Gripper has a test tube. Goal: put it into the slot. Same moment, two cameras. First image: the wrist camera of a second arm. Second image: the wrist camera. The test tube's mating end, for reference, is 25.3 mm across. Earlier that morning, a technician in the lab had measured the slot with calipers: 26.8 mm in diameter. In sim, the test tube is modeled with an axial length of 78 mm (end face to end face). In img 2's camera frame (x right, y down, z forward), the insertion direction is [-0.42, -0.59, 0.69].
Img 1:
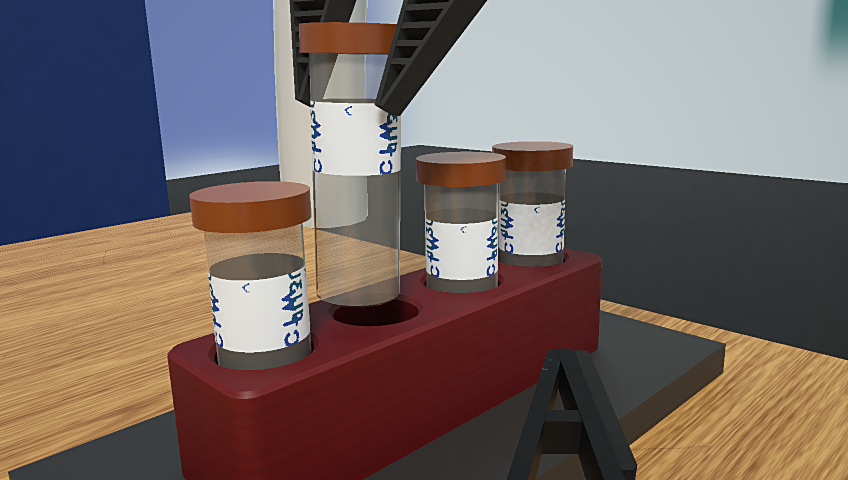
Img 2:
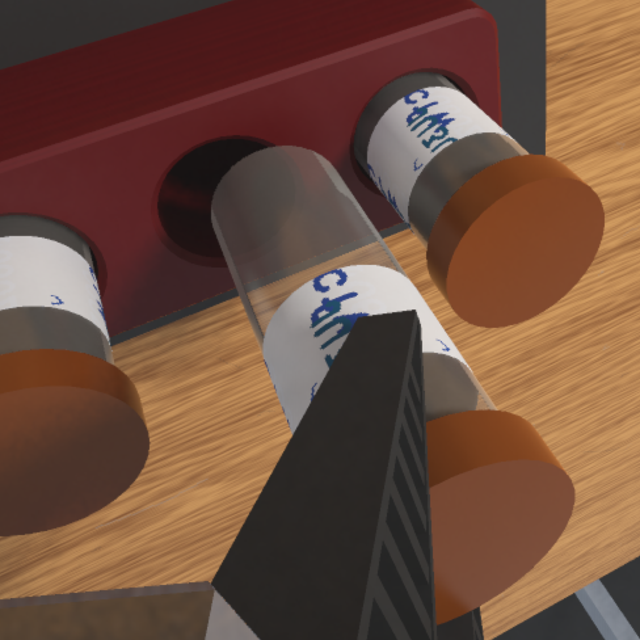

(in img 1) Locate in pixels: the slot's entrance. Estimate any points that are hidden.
(375, 308)

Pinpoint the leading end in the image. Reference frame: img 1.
(358, 294)

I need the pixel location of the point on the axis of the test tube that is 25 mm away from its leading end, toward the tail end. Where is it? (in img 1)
(357, 213)

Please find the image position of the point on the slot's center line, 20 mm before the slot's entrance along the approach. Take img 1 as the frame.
(373, 247)

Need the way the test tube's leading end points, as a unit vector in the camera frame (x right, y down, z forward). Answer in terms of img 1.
[-0.01, 0.97, 0.25]

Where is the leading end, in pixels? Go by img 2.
(278, 204)

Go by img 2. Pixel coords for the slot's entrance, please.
(231, 205)

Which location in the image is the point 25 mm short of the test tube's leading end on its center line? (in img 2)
(318, 281)

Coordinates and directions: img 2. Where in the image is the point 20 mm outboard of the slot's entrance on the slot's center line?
(260, 264)

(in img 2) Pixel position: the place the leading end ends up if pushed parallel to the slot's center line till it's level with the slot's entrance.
(267, 185)

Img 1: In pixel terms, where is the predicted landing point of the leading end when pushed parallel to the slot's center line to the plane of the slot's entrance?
(359, 316)

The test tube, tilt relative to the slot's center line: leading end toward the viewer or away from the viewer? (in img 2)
Away

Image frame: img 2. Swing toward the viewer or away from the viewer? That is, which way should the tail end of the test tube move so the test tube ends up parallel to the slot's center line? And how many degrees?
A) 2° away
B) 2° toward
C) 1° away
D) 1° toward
A

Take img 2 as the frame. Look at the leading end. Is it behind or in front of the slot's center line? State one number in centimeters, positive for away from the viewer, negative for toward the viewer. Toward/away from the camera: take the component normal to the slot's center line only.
0.0

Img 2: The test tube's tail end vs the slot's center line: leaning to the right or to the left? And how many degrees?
1° left

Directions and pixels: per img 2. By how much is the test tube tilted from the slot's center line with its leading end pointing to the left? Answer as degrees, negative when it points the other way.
-1

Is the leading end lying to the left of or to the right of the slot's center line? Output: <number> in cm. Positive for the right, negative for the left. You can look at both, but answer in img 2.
0.8

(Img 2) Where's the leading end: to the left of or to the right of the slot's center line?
Right
